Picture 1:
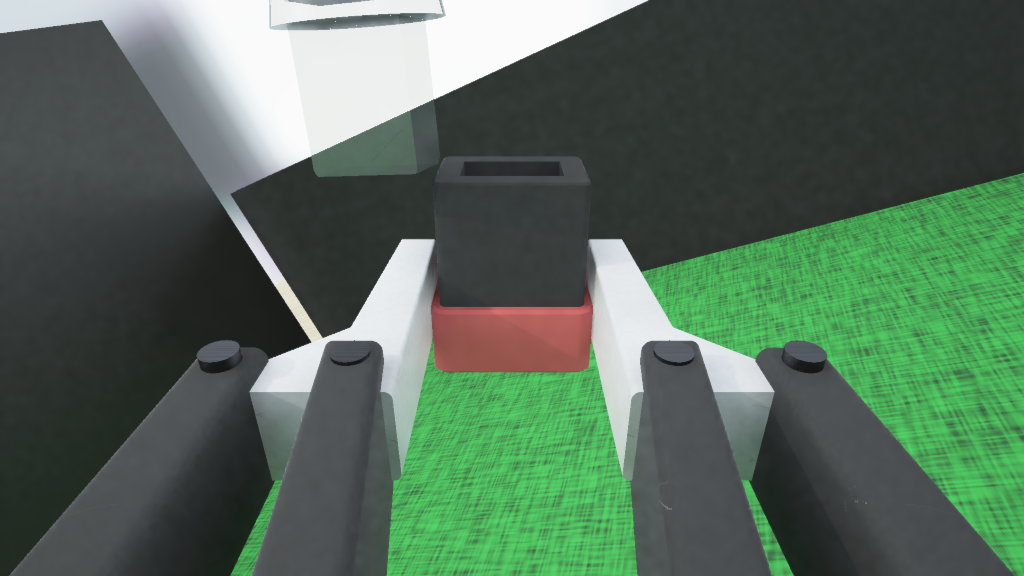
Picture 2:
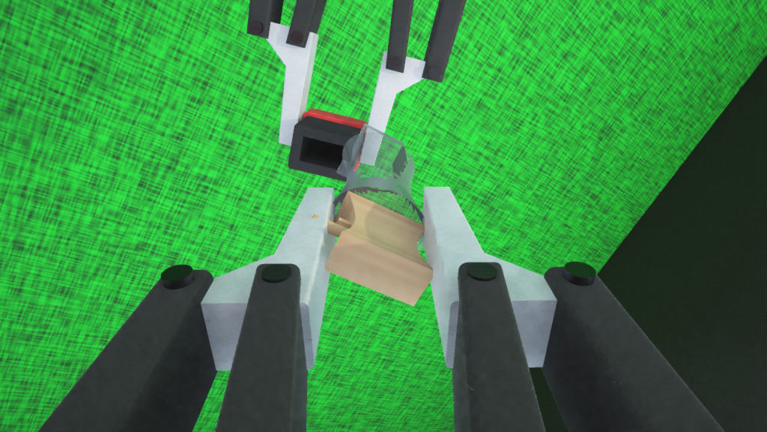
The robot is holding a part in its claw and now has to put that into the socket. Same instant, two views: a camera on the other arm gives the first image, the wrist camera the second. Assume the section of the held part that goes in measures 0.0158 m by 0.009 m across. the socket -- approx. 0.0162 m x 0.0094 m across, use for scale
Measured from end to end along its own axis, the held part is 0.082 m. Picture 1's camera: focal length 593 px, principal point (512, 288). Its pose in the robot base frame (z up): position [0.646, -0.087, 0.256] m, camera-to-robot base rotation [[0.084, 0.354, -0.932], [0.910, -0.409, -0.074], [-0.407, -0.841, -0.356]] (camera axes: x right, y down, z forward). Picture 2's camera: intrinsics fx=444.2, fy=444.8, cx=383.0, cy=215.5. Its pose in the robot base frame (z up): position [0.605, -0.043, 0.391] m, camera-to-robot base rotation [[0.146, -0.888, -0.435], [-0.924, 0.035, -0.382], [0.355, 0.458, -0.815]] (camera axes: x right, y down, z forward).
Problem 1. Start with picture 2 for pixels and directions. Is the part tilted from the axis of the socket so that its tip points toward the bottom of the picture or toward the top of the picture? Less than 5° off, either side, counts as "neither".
Up

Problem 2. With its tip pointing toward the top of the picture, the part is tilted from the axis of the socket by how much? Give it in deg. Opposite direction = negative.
6

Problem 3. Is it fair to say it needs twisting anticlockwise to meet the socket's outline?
Yes

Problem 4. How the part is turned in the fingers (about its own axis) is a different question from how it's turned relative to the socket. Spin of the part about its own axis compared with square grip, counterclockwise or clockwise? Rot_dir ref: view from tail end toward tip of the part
Clockwise

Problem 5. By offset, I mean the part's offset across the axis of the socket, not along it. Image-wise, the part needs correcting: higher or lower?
Lower

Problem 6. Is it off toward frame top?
Yes

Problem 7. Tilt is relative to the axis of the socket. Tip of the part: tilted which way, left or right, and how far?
3° to the left

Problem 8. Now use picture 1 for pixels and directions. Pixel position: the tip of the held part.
(379, 170)

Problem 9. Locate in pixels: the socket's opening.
(511, 168)

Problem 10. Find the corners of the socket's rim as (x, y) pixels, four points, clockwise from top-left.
(464, 161), (559, 161), (564, 176), (459, 176)

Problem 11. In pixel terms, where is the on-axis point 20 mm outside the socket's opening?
(511, 34)

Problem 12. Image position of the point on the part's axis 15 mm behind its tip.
(363, 60)

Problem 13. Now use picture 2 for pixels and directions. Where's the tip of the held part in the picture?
(378, 143)

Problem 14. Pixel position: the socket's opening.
(322, 153)

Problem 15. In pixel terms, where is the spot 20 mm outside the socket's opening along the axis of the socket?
(312, 167)

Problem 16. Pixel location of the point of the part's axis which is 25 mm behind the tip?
(378, 167)

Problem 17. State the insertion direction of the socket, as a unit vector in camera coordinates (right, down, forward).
[0.03, -0.36, 0.93]

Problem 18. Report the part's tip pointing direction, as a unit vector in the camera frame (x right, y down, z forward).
[-0.01, -0.45, 0.89]

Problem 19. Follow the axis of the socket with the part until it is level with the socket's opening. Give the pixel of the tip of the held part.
(378, 142)

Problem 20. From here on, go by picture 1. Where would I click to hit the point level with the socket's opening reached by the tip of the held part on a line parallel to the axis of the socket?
(380, 184)
